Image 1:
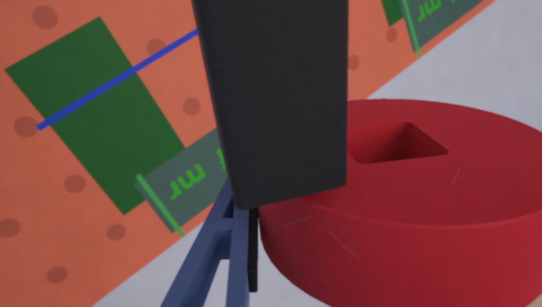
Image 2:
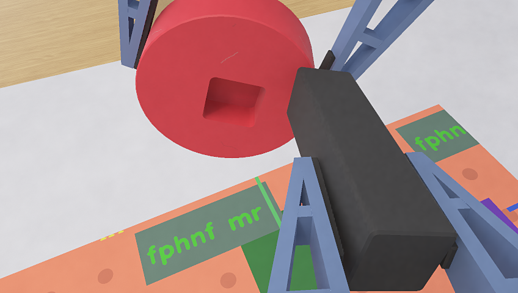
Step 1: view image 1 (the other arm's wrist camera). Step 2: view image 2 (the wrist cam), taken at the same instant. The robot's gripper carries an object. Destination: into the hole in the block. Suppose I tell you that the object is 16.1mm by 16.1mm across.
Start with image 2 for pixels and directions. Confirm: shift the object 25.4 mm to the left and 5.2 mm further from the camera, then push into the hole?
No. Tilt the object's back end 8° to the left and 9° further from the camera, pivoting on its tip. Roll it 4° clockwise, as seen from its back end. Then make that move, and slide it straight in.
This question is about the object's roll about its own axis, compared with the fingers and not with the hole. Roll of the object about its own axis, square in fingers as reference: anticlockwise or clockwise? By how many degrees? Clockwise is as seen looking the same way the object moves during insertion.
11° clockwise
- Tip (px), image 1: (279, 167)
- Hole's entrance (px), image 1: (386, 140)
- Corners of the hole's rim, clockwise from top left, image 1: (330, 129), (409, 121), (453, 154), (358, 164)
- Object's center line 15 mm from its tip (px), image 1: (270, 77)
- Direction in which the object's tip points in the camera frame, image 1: [0.10, 0.81, 0.58]
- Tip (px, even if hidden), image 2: (317, 93)
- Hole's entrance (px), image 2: (233, 103)
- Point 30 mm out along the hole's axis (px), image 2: (227, 179)
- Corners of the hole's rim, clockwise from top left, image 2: (210, 76), (267, 88), (253, 128), (201, 118)
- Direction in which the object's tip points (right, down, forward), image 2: [-0.12, -0.59, 0.80]
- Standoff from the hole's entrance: 3.4 mm
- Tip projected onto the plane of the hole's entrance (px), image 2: (316, 86)
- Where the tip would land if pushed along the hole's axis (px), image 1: (280, 186)
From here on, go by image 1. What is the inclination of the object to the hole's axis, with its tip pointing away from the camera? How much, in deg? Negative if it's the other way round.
12
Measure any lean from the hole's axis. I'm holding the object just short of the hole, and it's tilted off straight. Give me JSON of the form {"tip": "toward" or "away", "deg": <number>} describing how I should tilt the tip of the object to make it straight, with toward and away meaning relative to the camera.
{"tip": "toward", "deg": 12}
